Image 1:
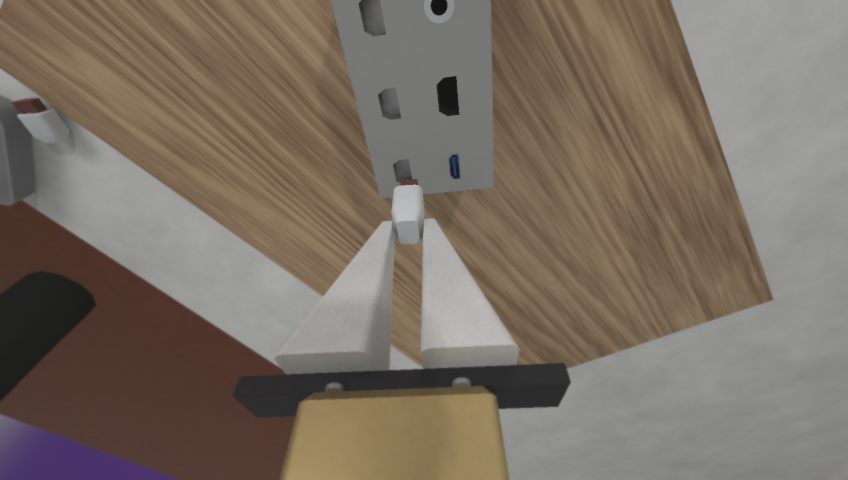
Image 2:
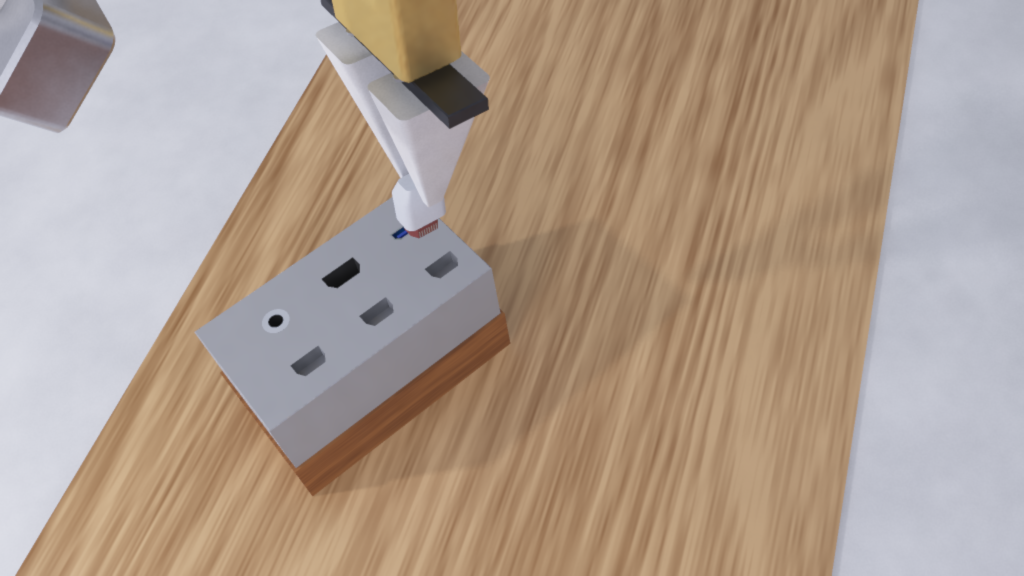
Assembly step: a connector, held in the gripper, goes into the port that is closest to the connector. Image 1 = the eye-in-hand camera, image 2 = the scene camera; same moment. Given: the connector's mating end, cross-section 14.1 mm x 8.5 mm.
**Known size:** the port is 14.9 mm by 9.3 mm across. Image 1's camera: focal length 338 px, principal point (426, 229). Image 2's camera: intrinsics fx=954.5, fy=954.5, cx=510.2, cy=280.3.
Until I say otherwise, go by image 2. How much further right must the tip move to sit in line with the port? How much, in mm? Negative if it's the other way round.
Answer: 4.0
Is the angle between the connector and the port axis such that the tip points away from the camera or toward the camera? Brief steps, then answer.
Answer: If it were straight, the connector would be seen about 38° from end-on
It's seen about 43° from end-on
Its tail end leans 43 - 38 = 5° away from the camera, so its tip points toward the camera
Final answer: toward
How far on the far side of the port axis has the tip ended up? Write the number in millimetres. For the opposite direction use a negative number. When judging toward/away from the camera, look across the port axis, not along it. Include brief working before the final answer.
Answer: Image 2: tip at (423, 228), port at (443, 265)
Image 1: tip at (410, 191), port at (402, 172)
Let g be the gap along the axis, d the offset away from image 2's camera, and s the offset to the right in image 2
s ≈ -4.0 mm
In image 2 it looks 18.4 mm out along the axis: 0.58 g + 0.81 d + 0.01 s = 18.4
In image 1 it looks 5.6 mm across the axis (right is positive): 1.0 d - 0.05 s = 5.6
Solving: g = 24.3 mm, d = 5.4 mm
Final answer: 5.4
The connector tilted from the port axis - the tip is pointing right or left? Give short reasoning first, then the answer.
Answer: Tip at (423, 228)
20 mm back along its center line: (418, 196)
If it were straight, that would be at (415, 199)
The difference has a component of 3.8 px right
At about 2.36 px/mm, that's 3.8 / 2.36 = 1.6 mm
Its tail end leans asin(1.6 / 20) = 5° that way, so its tip points left
Final answer: left
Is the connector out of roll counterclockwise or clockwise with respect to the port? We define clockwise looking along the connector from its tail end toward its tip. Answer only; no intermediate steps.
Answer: clockwise
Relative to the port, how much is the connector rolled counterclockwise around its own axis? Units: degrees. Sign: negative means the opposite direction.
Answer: -4
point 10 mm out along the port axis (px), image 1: (400, 181)
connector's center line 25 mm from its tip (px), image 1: (408, 225)
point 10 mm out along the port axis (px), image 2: (439, 253)
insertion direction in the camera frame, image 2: [0.09, 0.55, 0.83]
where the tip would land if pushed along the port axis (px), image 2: (432, 259)
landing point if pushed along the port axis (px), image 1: (413, 168)
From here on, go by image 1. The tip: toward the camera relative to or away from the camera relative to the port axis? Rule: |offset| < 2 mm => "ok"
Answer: toward
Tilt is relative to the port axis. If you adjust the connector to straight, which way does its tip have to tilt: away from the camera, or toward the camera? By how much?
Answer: Away from the camera, 5 degrees
